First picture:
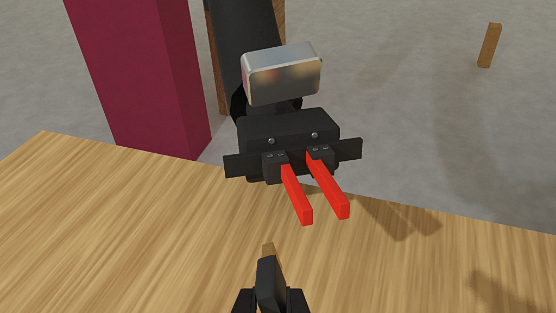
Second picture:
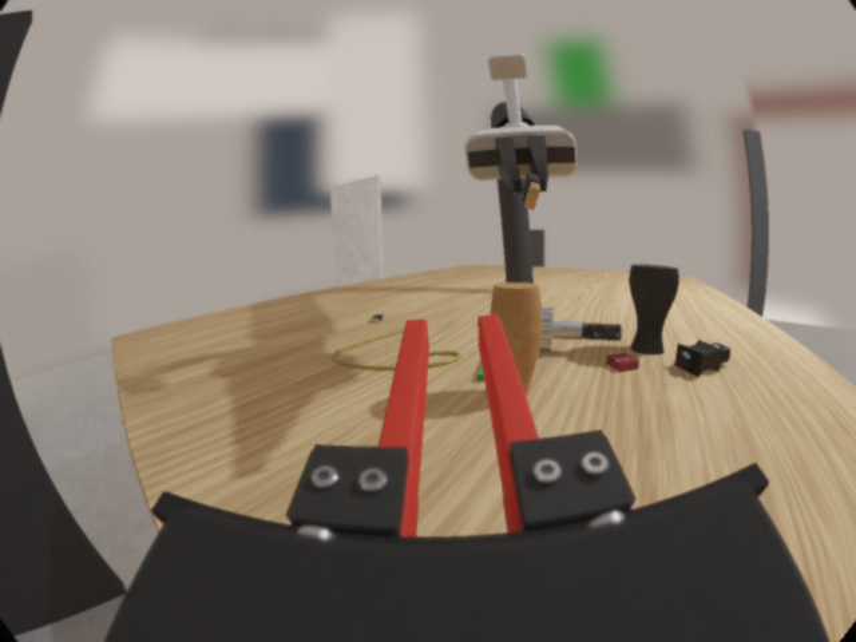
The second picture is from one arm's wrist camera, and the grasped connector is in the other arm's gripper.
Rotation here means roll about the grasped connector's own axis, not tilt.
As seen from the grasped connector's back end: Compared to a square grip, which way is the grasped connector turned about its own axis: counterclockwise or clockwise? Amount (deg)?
Counterclockwise, 19°
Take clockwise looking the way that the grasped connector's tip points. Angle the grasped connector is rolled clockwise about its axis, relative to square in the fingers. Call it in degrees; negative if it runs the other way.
-19
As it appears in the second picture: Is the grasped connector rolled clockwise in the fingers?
Yes
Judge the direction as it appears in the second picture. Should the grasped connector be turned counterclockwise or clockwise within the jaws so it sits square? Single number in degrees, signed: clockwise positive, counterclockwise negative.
-19
